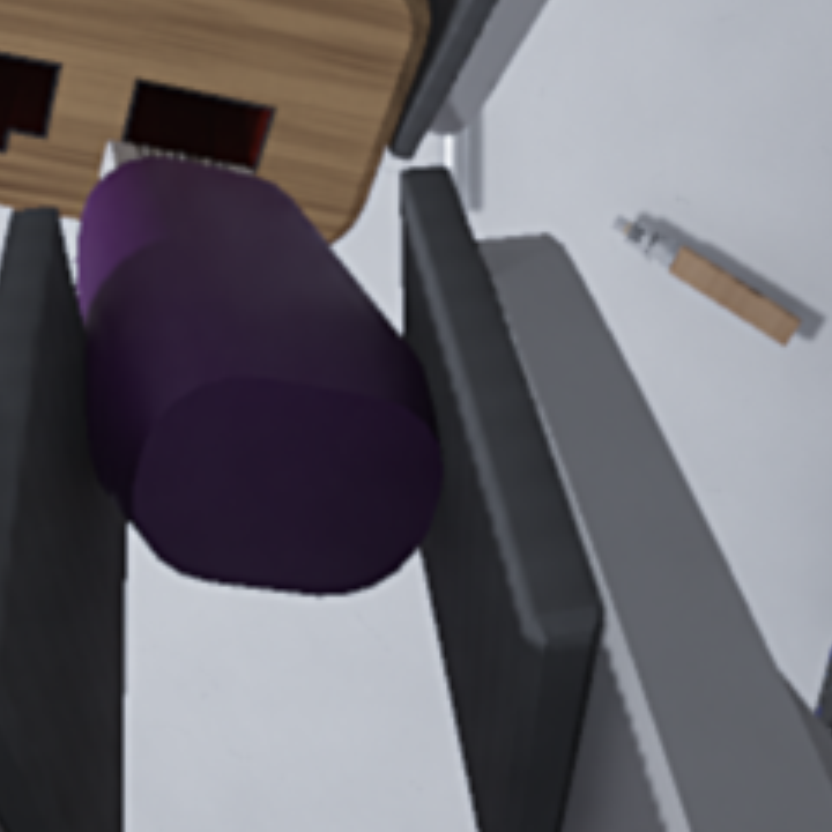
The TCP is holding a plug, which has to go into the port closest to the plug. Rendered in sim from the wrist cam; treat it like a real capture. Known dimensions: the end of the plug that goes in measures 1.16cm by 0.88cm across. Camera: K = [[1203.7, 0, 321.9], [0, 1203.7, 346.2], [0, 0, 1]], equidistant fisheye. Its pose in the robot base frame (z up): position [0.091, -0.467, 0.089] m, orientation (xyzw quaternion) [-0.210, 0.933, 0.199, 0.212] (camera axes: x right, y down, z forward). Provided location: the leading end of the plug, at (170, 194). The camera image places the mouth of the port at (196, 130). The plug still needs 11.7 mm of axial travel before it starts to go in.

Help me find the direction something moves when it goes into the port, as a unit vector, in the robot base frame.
[0.62, -0.12, -0.78]
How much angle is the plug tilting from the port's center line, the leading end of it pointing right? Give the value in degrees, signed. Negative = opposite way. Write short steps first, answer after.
Leading end at (170, 194)
50 mm back along its center line: (285, 478)
If it were straight, that would be at (175, 734)
The difference has a component of 113.4 px right
At about 22.72 px/mm, that's 113.4 / 22.72 = 5.0 mm
Its rear end leans asin(5.0 / 50) = 6° that way, so its leading end points left
Final answer: -6
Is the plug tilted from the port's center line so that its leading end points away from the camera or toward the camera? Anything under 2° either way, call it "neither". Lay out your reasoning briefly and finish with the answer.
If it were straight, the plug would be seen about 30° from end-on
It's seen about 14° from end-on
Its rear end leans 30 - 14 = 16° toward the camera, so its leading end points away from the camera
Final answer: away
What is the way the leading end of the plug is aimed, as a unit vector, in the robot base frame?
[0.62, 0.20, -0.76]
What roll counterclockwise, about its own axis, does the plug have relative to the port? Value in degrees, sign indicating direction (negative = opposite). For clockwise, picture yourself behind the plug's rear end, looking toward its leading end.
-1
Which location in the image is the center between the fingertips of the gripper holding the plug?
(248, 356)
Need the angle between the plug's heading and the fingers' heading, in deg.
18°
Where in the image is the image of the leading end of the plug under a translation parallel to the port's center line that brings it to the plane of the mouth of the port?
(171, 126)
